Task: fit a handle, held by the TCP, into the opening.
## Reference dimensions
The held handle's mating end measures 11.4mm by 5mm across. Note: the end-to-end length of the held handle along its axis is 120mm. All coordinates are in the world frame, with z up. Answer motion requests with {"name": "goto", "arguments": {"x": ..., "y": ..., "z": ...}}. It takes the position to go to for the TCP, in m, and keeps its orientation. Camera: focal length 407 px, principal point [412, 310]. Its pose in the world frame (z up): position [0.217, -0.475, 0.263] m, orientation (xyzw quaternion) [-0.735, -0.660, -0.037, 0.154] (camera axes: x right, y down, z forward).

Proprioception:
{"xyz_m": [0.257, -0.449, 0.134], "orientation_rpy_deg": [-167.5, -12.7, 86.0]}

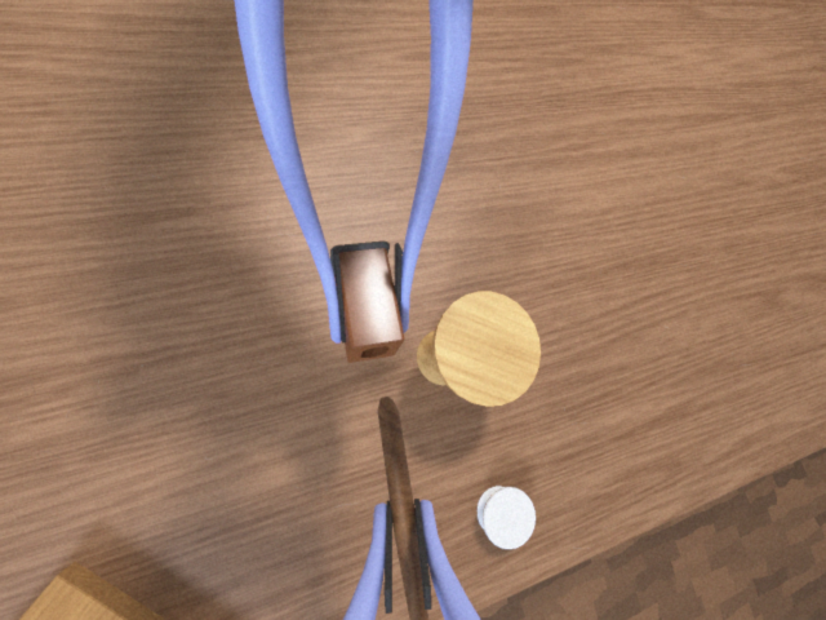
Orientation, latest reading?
[-167.5, -12.7, 86.0]
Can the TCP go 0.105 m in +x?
{"name": "goto", "arguments": {"x": 0.362, "y": -0.449, "z": 0.134}}
